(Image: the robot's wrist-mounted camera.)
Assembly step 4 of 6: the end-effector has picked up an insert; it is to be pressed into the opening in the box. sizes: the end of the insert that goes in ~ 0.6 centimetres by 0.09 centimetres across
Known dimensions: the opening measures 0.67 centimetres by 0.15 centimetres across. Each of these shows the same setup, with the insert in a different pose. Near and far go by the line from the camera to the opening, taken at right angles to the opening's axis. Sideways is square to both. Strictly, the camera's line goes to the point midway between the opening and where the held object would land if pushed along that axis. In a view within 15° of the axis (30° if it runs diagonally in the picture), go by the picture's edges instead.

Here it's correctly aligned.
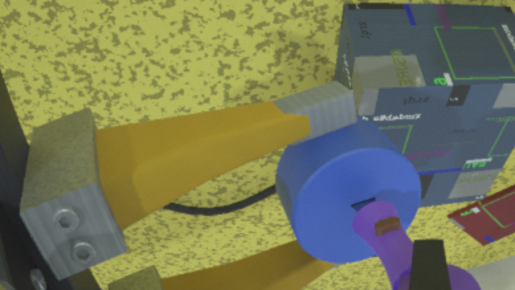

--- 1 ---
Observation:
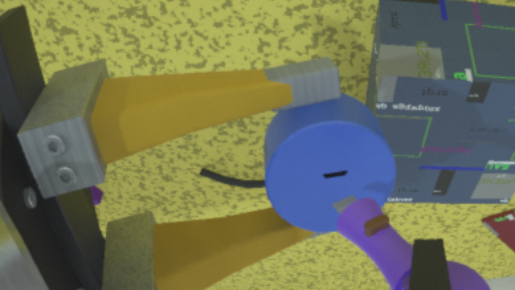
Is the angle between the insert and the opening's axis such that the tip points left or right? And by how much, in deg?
Left, 19.7 degrees
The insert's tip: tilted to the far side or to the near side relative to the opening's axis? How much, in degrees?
Near side, 7.7 degrees
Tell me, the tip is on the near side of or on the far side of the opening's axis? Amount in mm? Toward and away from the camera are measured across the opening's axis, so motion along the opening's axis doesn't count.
0.0 mm
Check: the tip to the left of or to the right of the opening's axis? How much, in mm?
0.0 mm

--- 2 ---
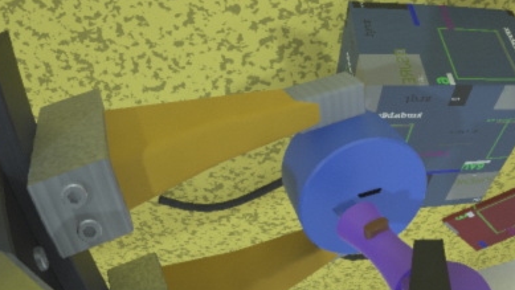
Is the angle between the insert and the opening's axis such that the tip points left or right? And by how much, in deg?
Left, 8.7 degrees
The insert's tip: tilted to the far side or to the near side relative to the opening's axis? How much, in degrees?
Near side, 6.6 degrees
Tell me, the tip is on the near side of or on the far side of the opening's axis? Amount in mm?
Near side, 3.5 mm
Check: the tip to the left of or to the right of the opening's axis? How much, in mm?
Left, 7.5 mm

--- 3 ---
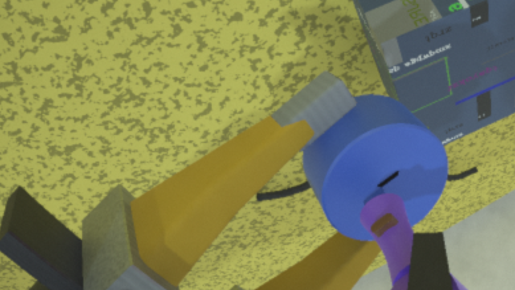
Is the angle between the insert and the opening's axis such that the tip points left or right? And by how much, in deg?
Right, 4.4 degrees
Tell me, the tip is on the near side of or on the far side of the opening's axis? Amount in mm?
Far side, 0.1 mm
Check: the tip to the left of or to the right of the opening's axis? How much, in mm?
Left, 5.5 mm

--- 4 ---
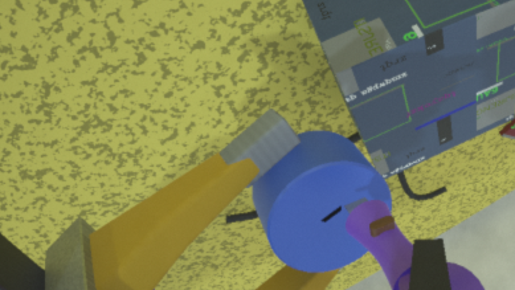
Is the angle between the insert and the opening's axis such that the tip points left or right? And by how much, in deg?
Left, 1.8 degrees
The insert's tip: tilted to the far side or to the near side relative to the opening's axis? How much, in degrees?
Near side, 3.1 degrees
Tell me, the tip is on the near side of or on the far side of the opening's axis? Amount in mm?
Near side, 3.8 mm
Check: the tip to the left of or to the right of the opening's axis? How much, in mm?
Right, 6.5 mm

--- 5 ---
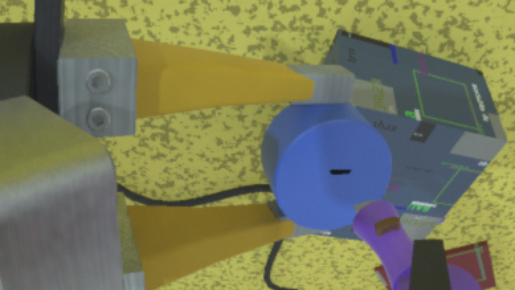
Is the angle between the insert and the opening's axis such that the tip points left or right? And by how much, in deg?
Right, 1.3 degrees
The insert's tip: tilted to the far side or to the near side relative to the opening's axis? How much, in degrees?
Near side, 1.6 degrees
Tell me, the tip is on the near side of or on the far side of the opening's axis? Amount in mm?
Far side, 0.1 mm
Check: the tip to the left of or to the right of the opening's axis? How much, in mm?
Right, 0.1 mm

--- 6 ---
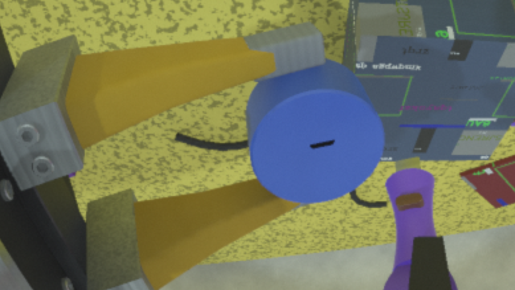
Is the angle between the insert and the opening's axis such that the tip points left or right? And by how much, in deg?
Right, 16.5 degrees
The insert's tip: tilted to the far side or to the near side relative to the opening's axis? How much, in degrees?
Near side, 7.2 degrees
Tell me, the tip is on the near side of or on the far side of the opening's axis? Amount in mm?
Far side, 5.6 mm
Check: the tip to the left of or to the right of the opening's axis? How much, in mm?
Right, 17.7 mm

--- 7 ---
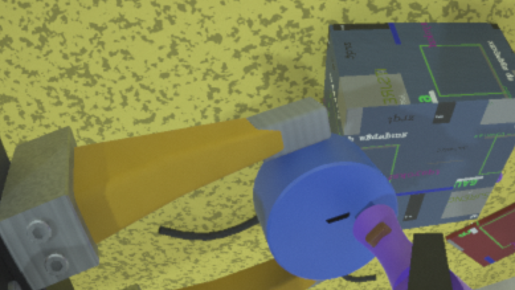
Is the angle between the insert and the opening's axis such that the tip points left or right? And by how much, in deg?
0.0 degrees
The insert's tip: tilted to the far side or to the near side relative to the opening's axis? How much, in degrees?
0.0 degrees
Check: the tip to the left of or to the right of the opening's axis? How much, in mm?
Right, 6.5 mm
